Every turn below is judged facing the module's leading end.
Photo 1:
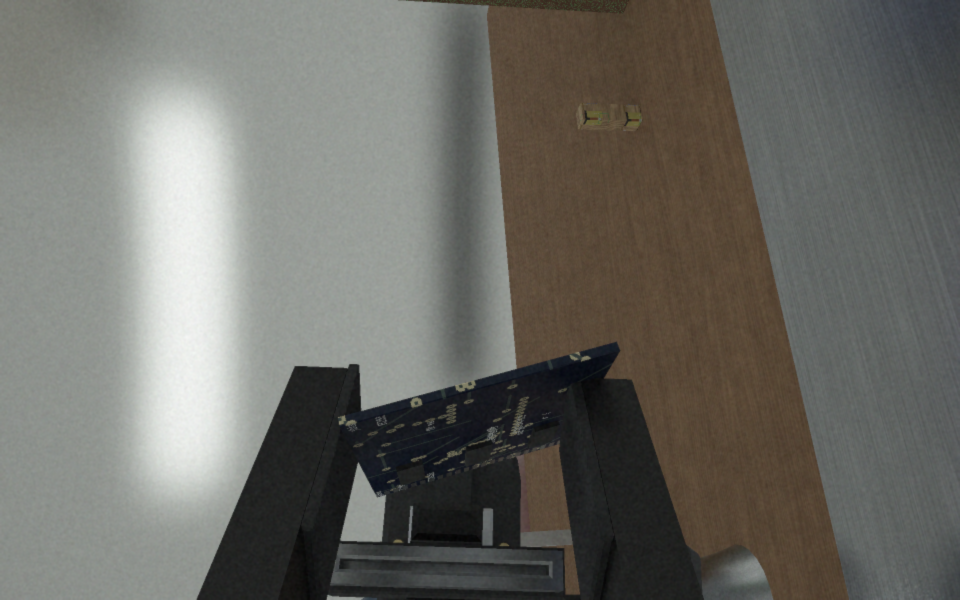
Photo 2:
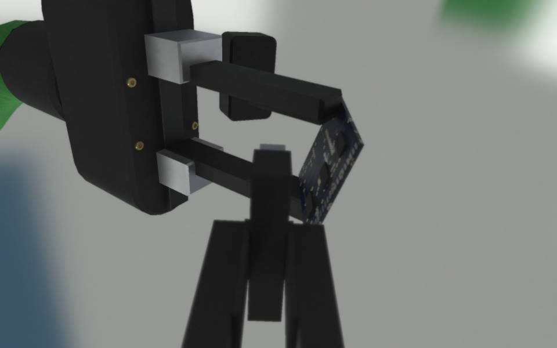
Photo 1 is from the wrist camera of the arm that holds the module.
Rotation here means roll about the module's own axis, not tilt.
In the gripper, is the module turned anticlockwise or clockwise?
Clockwise

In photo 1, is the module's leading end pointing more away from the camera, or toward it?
Away

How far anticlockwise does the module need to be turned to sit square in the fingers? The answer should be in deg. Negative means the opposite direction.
18.4
